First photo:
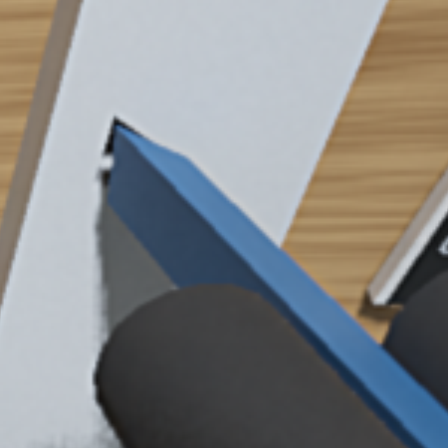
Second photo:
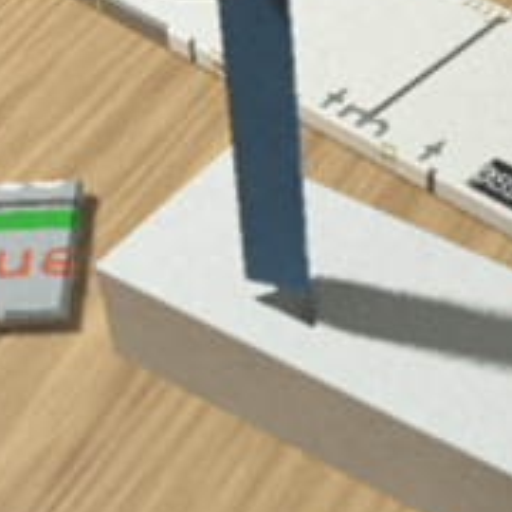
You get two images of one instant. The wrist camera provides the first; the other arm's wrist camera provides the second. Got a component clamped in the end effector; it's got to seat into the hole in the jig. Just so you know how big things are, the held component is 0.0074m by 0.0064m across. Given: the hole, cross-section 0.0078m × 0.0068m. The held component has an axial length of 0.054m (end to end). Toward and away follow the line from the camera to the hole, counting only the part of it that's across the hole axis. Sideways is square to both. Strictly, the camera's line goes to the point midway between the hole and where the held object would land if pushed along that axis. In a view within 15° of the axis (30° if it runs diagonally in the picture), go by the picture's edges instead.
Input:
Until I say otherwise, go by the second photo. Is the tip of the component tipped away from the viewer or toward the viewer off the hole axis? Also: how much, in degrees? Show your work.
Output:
Tip at (287, 279)
20 mm back along its center line: (272, 82)
If it were straight, that would be at (270, 112)
The difference has a component of 35.1 px away from the viewer
At about 7.0 px/mm, that's 35.1 / 7.0 = 5.0 mm
Its back end leans asin(5.0 / 20) = 14° that way, so its tip points toward the viewer
So: 14° toward

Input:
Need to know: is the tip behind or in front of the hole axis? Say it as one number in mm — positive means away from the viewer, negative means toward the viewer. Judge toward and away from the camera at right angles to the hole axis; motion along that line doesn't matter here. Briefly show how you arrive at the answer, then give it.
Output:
The second photo: tip at (287, 279), hole at (296, 299)
The first photo: tip at (135, 160), hole at (128, 156)
Let g be the gap along the axis, d the offset away from the second photo's camera, and s the offset to the right in the second photo
s ≈ -0.6 mm
In the second photo it looks 2.0 mm out along the axis: 0.72 g + 0.69 d = 2.0
In the first photo it looks 0.4 mm across the axis (right is positive): 0.96 d + 0.29 s = 0.4
Solving: g = 2.2 mm, d = 0.6 mm
So: 0.6

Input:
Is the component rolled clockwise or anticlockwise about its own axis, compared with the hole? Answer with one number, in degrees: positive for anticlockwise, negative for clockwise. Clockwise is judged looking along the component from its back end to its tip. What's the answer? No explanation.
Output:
7
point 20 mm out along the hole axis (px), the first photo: (156, 287)
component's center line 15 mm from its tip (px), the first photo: (205, 235)
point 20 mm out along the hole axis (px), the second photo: (280, 136)
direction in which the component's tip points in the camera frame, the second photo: [0.04, 0.79, 0.62]
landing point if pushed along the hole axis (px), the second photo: (289, 296)
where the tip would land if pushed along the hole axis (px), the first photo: (132, 148)
